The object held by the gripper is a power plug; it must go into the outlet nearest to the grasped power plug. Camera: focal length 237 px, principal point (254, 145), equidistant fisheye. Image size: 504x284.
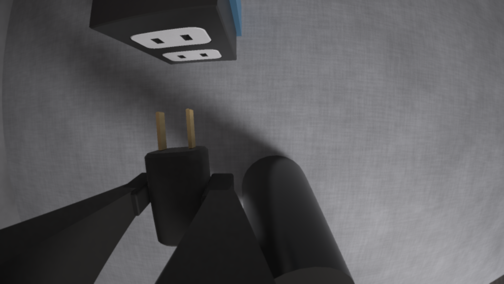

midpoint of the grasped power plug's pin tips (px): (174, 110)
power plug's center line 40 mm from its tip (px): (184, 206)
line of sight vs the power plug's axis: 85°
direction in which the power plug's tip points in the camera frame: [-0.07, -0.99, -0.09]
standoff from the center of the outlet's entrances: 29.6 mm
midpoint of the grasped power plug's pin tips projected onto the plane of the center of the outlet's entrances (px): (174, 39)
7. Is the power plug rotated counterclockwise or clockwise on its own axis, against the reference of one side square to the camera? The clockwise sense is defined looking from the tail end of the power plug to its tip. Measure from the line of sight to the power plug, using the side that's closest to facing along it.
counterclockwise
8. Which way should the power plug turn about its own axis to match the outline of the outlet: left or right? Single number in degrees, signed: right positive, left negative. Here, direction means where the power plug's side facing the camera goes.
-1
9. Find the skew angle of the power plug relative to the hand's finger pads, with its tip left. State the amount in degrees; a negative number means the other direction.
3
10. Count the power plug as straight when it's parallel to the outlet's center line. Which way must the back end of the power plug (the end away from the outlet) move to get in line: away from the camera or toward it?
Away from the camera
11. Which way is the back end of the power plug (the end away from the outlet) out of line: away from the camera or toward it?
Toward it
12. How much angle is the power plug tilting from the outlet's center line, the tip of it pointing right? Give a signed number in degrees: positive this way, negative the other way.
-1
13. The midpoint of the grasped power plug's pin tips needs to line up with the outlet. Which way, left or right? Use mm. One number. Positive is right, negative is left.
-0.9
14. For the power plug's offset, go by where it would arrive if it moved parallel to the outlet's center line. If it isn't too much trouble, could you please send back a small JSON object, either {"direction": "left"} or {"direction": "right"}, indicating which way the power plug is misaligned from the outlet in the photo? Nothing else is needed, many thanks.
{"direction": "right"}
